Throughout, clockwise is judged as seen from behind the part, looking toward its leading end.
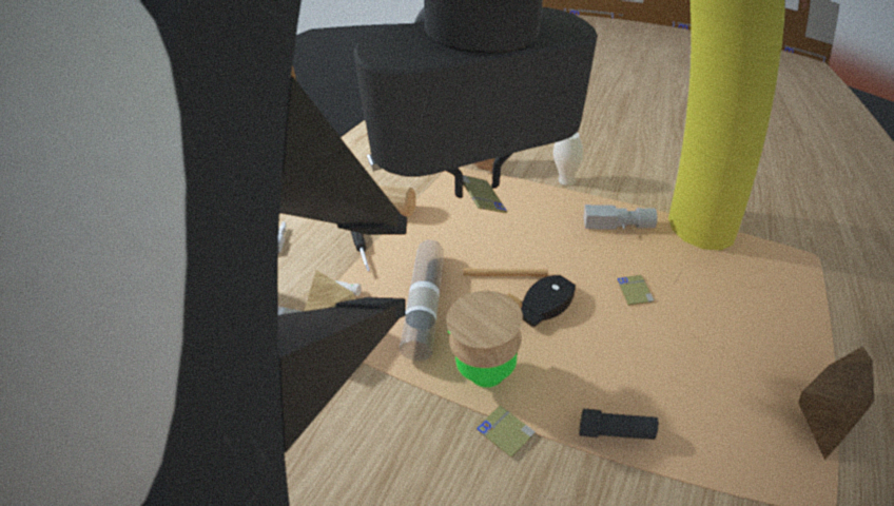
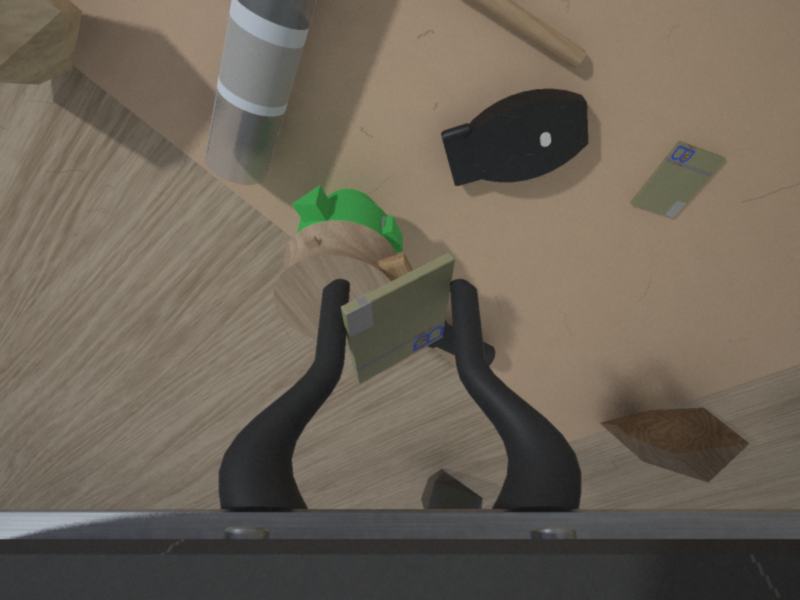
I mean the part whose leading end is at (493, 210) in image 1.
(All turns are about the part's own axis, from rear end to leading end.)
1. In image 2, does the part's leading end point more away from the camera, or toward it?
Away
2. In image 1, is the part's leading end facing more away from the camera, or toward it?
Toward
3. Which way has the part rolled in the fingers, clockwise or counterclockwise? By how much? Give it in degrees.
Counterclockwise, 32°
